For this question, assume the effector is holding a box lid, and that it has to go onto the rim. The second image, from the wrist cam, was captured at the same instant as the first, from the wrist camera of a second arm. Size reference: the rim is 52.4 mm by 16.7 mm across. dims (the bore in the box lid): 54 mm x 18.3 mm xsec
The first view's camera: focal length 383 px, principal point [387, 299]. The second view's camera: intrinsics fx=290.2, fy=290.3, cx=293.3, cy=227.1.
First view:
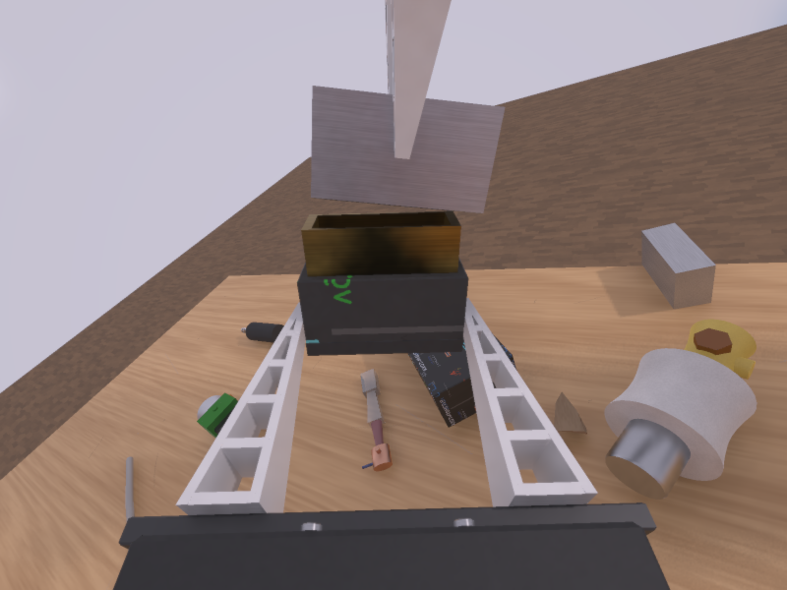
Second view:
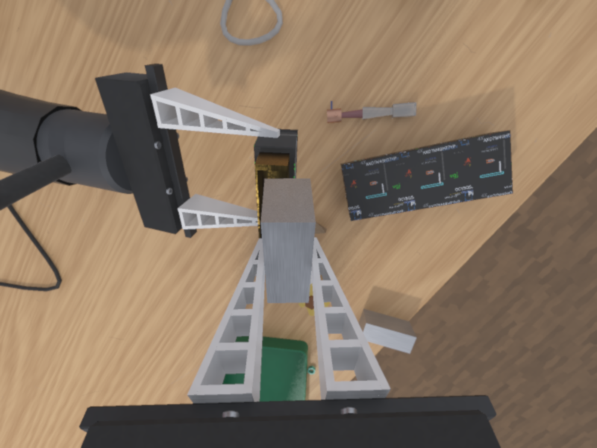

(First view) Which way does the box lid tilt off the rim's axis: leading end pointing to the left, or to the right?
Left
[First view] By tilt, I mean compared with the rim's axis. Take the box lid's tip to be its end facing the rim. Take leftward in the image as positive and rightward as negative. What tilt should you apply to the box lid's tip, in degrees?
-6.8°
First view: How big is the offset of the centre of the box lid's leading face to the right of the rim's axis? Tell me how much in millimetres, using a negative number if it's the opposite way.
6
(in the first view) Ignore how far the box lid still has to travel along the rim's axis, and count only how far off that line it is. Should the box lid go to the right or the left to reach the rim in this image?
The left
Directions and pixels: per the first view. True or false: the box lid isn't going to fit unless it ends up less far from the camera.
True
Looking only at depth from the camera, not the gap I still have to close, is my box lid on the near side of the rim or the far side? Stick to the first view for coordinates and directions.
It's on the far side.
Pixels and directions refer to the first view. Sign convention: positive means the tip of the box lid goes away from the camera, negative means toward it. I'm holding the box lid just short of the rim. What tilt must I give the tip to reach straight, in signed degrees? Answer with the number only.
4.3
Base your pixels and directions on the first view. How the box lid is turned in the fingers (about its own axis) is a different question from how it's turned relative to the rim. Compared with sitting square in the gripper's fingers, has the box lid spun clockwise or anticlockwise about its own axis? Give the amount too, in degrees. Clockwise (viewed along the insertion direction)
Clockwise, 1.1°
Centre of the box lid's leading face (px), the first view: [396, 199]
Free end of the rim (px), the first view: [381, 219]
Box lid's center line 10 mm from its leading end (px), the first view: [399, 170]
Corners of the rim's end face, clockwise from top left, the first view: [309, 214], [452, 210], [461, 225], [301, 230]
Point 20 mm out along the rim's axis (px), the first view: [379, 159]
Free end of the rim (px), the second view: [272, 209]
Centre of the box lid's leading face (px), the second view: [287, 222]
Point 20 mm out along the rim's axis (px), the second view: [267, 230]
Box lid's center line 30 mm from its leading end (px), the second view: [288, 264]
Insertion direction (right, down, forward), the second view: [0.05, -0.58, 0.81]
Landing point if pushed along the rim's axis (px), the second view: [288, 218]
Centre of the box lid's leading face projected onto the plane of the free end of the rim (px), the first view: [396, 211]
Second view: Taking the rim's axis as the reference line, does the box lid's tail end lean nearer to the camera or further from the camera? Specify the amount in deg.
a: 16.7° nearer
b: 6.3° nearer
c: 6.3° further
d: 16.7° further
c
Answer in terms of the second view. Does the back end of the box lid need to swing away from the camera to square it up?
No
